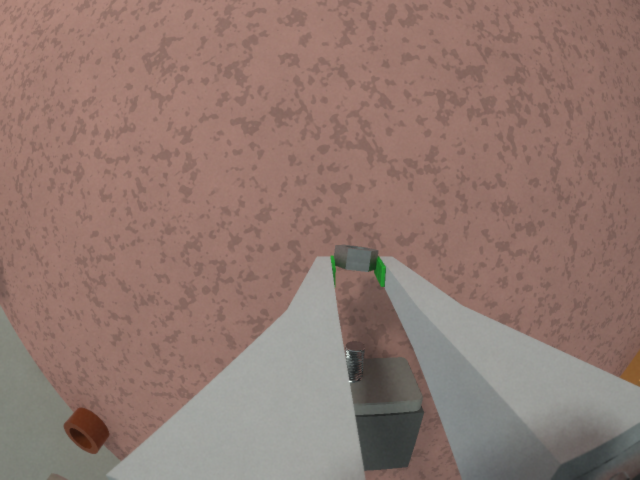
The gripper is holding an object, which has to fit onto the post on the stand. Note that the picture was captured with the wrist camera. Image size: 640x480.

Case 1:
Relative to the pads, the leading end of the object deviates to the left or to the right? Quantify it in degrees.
Left, 7.0 degrees

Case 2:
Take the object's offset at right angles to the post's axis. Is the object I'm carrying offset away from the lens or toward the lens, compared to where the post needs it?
It's offset toward the lens.

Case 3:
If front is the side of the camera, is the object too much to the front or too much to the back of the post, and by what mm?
Too much to the front, 5.2 mm.

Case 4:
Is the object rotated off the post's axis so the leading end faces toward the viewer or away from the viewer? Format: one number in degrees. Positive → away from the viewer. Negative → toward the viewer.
-8.8

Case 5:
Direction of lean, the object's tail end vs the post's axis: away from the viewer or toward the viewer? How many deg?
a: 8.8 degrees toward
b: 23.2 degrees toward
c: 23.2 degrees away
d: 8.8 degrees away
d

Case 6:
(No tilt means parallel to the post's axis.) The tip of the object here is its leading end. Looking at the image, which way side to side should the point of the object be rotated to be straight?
Right

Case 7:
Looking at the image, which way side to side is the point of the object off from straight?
Left
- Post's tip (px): (355, 345)
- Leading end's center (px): (354, 267)
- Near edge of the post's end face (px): (354, 351)
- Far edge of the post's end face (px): (355, 340)
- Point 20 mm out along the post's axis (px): (357, 308)
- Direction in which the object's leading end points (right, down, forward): [-0.12, 0.99, 0.07]
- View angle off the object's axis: 81.6 degrees
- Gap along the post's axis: 41.2 mm
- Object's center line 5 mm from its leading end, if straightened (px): (355, 256)
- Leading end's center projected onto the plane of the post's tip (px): (349, 351)
